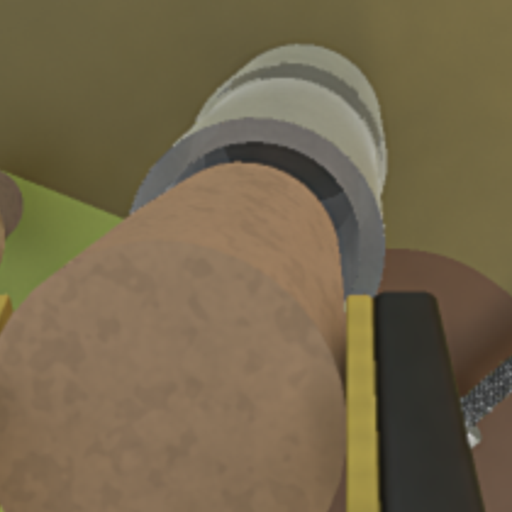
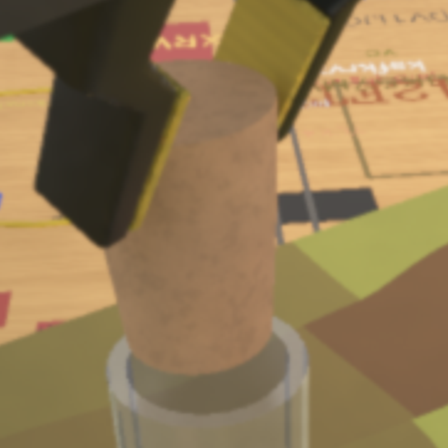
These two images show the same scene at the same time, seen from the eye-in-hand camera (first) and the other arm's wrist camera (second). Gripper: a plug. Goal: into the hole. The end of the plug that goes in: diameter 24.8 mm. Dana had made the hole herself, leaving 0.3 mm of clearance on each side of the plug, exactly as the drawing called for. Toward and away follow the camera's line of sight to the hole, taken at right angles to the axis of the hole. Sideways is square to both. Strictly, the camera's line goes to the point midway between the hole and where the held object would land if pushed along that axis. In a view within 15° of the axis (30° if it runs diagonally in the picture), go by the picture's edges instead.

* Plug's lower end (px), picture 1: (242, 259)
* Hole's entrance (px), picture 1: (255, 246)
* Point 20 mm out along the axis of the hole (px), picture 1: (231, 310)
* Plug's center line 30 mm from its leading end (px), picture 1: (182, 381)
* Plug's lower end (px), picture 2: (199, 328)
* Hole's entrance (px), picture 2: (207, 361)
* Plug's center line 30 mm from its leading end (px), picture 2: (180, 147)
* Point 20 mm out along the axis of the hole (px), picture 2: (199, 250)
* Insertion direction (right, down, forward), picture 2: [0.02, 0.80, 0.60]
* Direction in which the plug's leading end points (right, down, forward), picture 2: [0.04, 0.79, 0.61]
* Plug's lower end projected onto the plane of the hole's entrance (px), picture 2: (202, 362)
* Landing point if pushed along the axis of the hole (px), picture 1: (249, 242)
